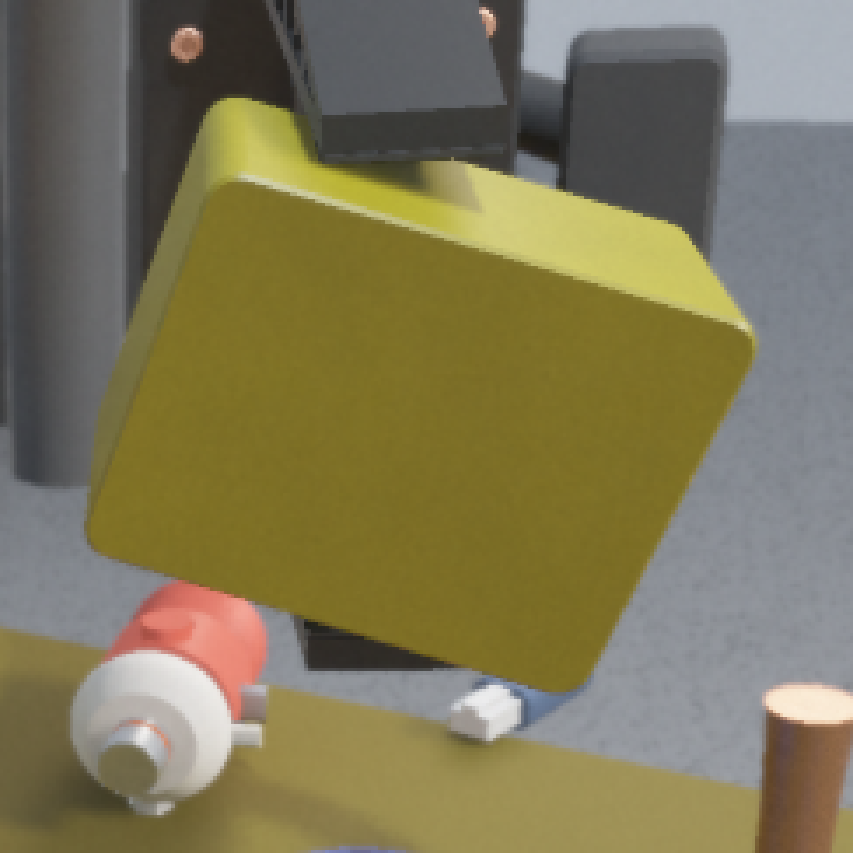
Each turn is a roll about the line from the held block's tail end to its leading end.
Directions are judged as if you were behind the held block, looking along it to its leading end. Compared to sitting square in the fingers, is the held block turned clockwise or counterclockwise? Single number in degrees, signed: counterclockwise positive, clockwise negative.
20
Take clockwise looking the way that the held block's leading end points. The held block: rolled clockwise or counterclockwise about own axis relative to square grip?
counterclockwise
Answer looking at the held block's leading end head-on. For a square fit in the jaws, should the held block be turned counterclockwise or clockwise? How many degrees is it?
counterclockwise, 20 degrees
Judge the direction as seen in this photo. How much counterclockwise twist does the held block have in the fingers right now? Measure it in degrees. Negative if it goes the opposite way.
-20
